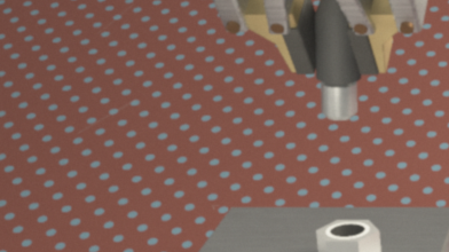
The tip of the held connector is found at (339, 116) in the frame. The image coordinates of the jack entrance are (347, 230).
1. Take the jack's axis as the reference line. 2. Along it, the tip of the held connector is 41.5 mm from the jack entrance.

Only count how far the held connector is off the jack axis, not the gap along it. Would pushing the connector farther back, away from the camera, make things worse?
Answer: Yes
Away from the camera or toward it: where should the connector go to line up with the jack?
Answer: Toward it
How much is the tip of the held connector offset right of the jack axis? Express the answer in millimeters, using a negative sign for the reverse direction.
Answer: 1
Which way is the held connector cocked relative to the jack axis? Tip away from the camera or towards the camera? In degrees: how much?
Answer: 1.6° away
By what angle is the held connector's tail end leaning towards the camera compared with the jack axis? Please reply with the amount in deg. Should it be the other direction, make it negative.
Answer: 1.6
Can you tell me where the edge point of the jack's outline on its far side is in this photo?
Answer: (347, 223)
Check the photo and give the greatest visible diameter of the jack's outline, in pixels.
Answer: 35
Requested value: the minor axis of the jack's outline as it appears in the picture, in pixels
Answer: 13
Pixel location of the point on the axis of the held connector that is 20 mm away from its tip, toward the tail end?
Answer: (338, 60)
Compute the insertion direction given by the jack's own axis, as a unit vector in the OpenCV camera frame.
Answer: [0.04, 0.92, 0.40]
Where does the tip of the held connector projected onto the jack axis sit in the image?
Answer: (337, 118)
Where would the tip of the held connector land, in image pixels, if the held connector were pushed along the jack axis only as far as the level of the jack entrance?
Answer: (349, 228)
